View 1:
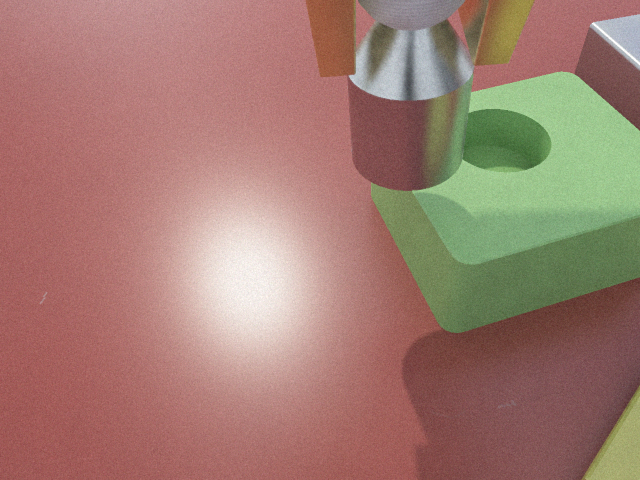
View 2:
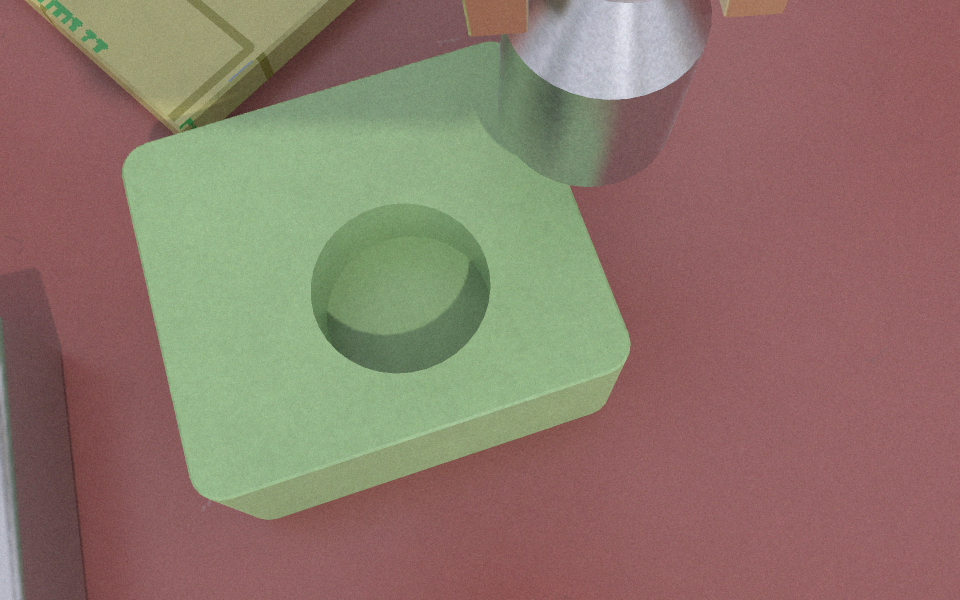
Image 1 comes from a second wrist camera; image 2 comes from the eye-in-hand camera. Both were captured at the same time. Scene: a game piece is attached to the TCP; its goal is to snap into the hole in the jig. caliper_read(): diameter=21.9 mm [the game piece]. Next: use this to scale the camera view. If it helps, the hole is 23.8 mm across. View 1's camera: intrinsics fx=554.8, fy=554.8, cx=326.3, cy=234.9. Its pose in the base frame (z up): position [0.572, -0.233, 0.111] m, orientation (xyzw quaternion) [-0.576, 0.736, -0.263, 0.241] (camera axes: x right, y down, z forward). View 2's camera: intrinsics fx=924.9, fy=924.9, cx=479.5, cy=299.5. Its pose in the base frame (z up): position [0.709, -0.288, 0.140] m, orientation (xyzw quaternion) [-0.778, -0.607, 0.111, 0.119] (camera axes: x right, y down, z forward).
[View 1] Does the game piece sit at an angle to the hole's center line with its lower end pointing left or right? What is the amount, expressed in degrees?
right, 2°

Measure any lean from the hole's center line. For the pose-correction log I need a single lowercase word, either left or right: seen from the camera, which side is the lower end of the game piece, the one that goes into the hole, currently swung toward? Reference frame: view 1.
right

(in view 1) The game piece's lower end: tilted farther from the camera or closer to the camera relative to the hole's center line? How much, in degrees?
farther, 1°

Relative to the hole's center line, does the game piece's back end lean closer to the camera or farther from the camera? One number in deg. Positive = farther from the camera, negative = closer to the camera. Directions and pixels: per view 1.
-1

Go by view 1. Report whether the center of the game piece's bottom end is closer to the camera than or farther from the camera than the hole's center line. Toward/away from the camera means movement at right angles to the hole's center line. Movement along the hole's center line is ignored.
closer
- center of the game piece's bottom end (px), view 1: (406, 154)
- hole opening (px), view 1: (499, 138)
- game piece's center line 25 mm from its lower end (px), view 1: (410, 39)
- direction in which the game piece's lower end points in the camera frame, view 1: [0.08, 0.66, 0.75]
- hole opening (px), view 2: (400, 285)
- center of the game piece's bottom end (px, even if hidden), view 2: (584, 109)
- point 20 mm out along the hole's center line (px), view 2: (380, 225)
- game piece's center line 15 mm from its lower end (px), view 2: (600, 38)
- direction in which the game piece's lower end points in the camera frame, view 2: [0.00, 0.32, 0.95]
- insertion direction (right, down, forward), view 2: [0.03, 0.32, 0.95]
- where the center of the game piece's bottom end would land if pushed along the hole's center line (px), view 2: (577, 154)
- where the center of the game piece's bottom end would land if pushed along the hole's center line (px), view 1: (403, 197)
